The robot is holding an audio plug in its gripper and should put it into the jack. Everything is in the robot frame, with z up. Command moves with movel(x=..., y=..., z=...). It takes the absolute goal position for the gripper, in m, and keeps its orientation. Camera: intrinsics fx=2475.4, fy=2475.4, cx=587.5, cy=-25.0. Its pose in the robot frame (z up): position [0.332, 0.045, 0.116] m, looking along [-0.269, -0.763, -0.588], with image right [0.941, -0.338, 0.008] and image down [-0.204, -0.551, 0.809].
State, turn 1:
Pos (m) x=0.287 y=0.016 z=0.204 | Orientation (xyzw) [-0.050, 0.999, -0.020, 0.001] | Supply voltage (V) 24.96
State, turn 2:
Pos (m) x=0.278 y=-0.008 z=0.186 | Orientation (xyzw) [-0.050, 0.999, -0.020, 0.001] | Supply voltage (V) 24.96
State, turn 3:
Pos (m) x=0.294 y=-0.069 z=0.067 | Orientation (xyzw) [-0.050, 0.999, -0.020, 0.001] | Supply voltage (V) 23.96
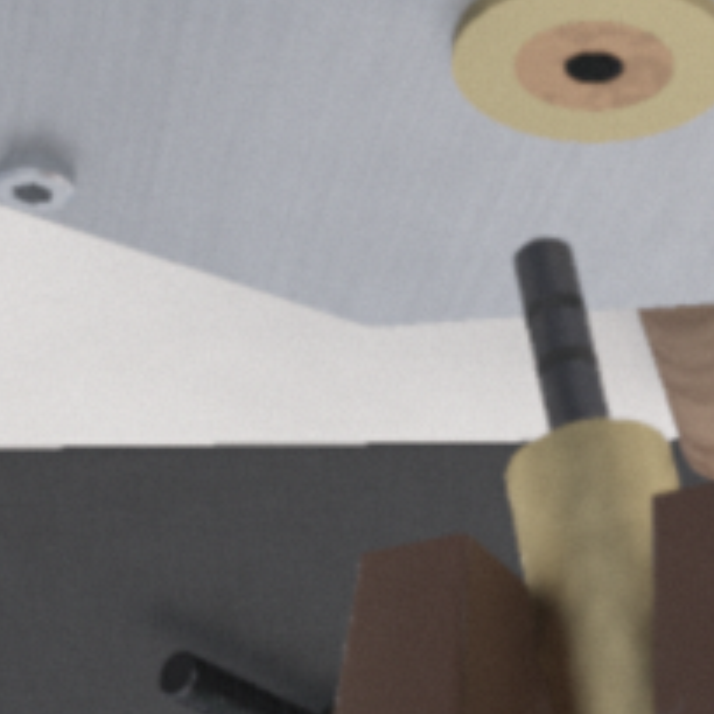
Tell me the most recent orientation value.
[-0.050, 0.999, -0.020, 0.001]
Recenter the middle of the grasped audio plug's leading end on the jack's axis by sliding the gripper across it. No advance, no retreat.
movel(x=0.297, y=-0.069, z=0.067)
